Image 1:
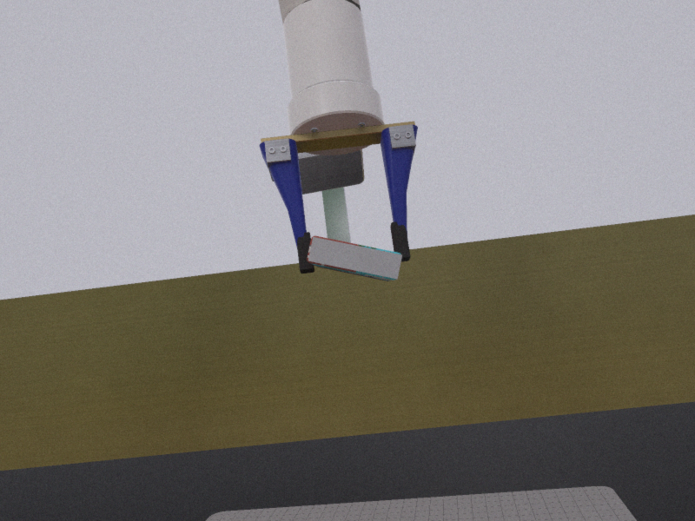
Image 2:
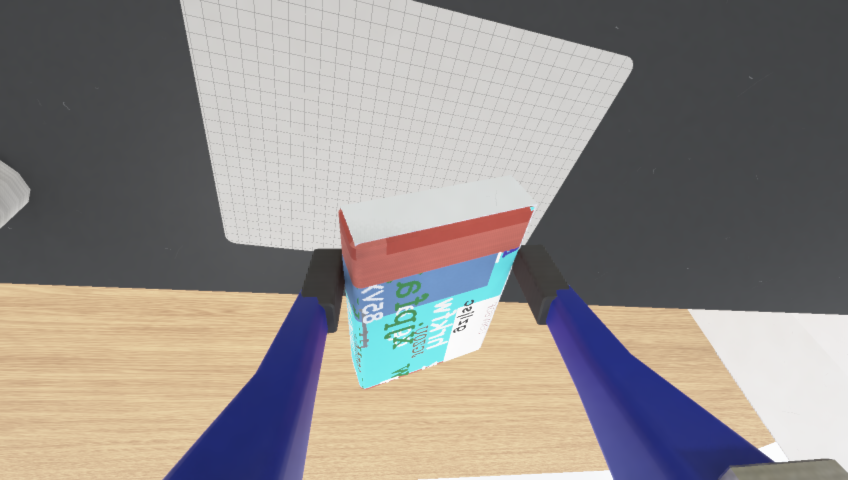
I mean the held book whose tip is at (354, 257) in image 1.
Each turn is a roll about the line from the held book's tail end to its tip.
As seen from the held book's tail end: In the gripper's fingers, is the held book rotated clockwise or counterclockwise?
Counterclockwise
